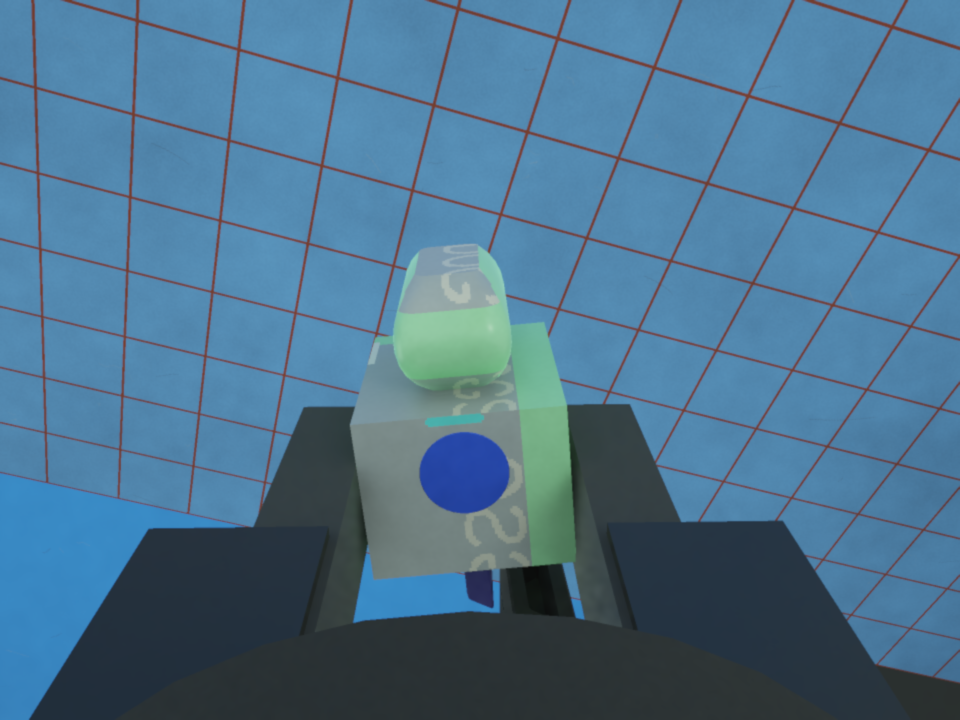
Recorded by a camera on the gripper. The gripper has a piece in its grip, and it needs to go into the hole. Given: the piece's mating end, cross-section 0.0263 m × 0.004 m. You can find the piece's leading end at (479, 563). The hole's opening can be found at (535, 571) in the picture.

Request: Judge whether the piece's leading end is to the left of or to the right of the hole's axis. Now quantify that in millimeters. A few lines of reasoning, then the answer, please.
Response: Leading end at (479, 563), hole at (535, 571)
Gap along the axis ≈ 1.8 mm
Pushed straight in, it lands at (479, 572)
Its miss has a component of 56.0 px to the left
Scale that way ≈ 6.17 px/mm
Offset = 56.0 / 6.17 = 9.1 mm
So: Left, 9.1 mm
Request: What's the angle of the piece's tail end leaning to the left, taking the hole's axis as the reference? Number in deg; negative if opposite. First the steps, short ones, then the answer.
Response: Leading end at (479, 563)
50 mm back along its center line: (448, 261)
If it were straight, that would be at (478, 260)
The difference has a component of 30.8 px to the left
At about 7.02 px/mm, that's 30.8 / 7.02 = 4.4 mm
Its tail end leans asin(4.4 / 50) = 5° that way, so its leading end points to the right
So: 5
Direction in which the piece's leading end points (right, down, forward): [0.09, 0.94, 0.34]
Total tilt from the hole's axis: 5°
